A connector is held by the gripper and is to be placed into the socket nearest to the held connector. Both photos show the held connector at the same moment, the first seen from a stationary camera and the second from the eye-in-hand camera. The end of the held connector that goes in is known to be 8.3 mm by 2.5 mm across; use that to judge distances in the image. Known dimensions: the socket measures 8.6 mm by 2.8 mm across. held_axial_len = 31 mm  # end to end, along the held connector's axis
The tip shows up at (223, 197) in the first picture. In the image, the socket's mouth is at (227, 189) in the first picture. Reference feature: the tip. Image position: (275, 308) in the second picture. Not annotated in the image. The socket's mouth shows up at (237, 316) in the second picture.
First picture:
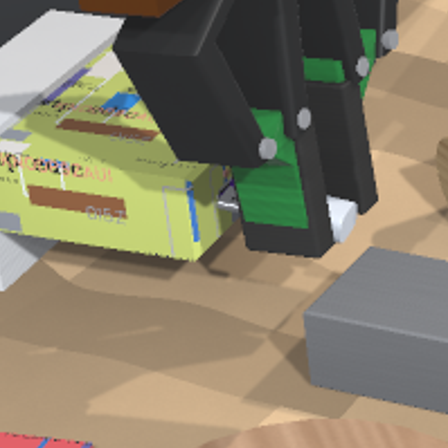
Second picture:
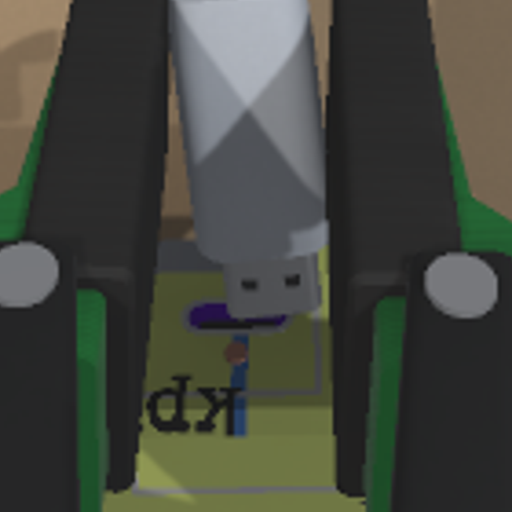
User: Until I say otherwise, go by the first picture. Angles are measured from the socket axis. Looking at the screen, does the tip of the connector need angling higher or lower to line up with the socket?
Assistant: Lower
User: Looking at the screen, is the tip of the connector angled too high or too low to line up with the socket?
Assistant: Too high
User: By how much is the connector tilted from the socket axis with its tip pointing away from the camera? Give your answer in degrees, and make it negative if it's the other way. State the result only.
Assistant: -8
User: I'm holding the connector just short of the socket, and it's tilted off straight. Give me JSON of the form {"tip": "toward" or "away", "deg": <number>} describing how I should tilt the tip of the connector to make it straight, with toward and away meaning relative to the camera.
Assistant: {"tip": "away", "deg": 8}
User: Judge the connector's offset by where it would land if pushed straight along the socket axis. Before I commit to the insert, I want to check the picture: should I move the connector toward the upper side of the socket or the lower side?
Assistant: Move it toward the upper side in the picture.
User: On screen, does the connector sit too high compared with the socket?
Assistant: No
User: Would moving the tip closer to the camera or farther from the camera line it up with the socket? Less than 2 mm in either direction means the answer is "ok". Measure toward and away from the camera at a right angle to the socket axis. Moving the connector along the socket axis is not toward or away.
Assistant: farther
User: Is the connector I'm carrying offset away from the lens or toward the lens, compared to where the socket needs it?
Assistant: It's offset toward the lens.
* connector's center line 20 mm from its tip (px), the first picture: (304, 213)
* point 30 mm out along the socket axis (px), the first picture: (344, 206)
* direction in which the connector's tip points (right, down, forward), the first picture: [-0.97, -0.20, 0.16]
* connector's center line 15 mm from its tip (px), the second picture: (255, 150)
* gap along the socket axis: 0.06 cm
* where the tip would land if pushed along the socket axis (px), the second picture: (275, 313)
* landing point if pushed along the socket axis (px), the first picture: (221, 196)
